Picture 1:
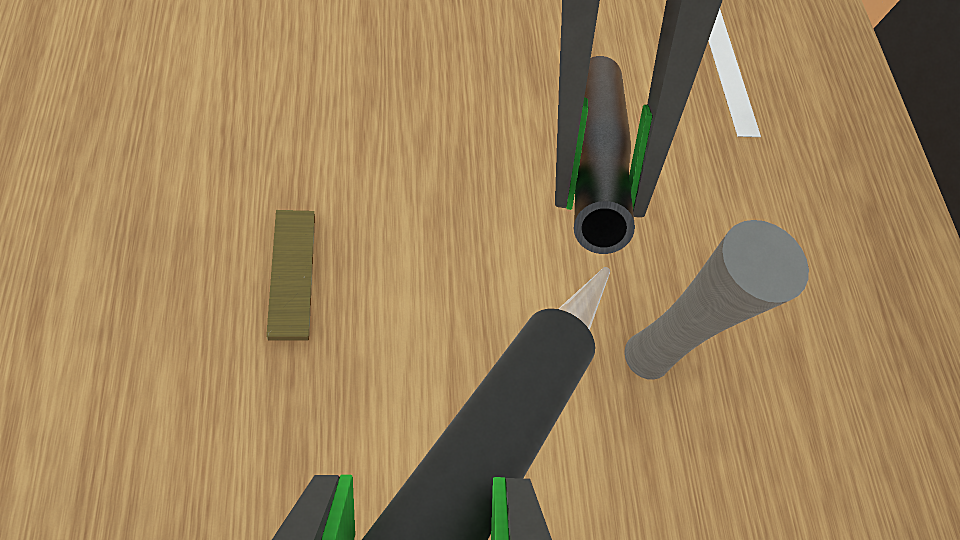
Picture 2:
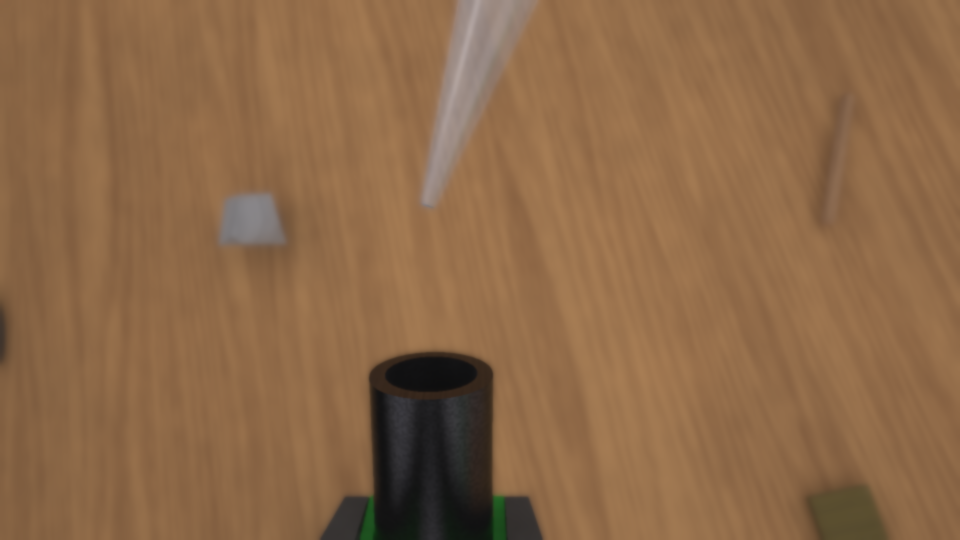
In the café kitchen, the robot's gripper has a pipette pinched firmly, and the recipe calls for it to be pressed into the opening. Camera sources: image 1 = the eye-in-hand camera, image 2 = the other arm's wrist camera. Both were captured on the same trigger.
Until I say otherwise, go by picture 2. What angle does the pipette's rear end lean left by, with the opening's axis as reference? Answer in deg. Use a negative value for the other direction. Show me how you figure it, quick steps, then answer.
Tip at [427, 206]
20 mm back along its center line: [479, 51]
If it were straight, that would be at [424, 41]
The difference has a component of 54.6 px right
At about 8.23 px/mm, that's 54.6 / 8.23 = 6.6 mm
Its rear end leans asin(6.6 / 20) = 19° that way, so its tip points left
=> -19
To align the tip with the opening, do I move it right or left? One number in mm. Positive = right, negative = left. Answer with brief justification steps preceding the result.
Tip at [427, 206], opening at [431, 373]
Gap along the axis ≈ 23.0 mm
Pushed straight in, it lands at [430, 374]
Its miss has a component of 1.0 px left
Scale that way ≈ 7.35 px/mm
Offset = 1.0 / 7.35 = 0.1 mm
=> 0.1
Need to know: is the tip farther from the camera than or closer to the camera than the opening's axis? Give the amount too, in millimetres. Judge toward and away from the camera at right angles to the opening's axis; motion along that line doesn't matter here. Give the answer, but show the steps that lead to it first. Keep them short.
Picture 2: tip at [427, 206], opening at [431, 373]
Picture 1: tip at [606, 270], opening at [604, 228]
Let g be the gap along the axis, d the offset away from picture 2's camera, and s the offset to the right in picture 2
s ≈ -0.1 mm
In picture 2 it looks 21.2 mm out along the axis: 0.92 g + 0.38 d = 21.2
In picture 1 it looks 10.8 mm out along the axis: 0.48 g + 0.87 d - 0.11 s = 10.8
Solving: g = 23.2 mm, d = -0.4 mm
=> 0.4 mm closer
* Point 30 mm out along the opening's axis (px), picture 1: [606, 286]
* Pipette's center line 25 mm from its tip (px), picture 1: [571, 322]
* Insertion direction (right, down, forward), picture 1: [0.13, -0.53, 0.84]
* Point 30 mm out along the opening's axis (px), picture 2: [427, 150]
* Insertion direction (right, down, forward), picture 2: [0.00, 0.97, 0.24]
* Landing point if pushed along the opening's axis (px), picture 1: [604, 227]
